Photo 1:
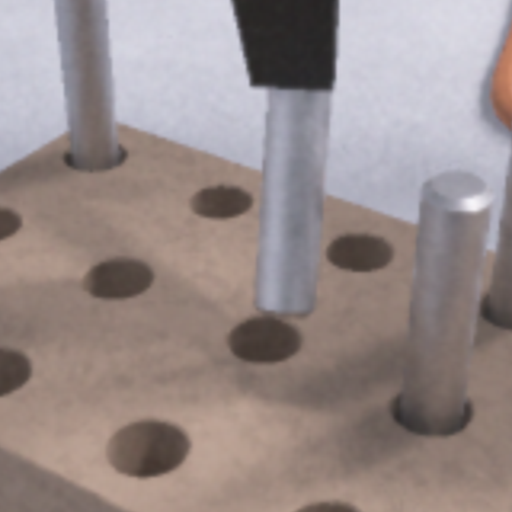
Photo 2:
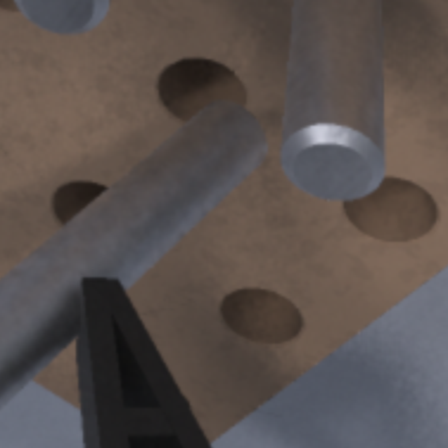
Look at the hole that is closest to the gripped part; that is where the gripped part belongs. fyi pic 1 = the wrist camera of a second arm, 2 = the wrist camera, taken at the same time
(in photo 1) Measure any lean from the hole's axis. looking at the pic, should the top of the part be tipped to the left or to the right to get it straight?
left
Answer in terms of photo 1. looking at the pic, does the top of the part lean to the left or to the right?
right
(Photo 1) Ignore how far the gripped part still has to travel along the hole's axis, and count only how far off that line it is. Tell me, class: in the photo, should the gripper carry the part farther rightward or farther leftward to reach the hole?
It should carry it farther leftward.
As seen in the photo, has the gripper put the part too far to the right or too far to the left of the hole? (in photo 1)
It has put it too far to the right.
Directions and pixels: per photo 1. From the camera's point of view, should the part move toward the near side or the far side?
Toward the far side.
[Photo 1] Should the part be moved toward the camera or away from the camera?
away from the camera
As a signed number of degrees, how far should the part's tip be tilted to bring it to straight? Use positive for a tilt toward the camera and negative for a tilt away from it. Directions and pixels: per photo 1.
-27°
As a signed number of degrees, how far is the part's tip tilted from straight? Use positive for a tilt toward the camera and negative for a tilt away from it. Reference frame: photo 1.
+27°
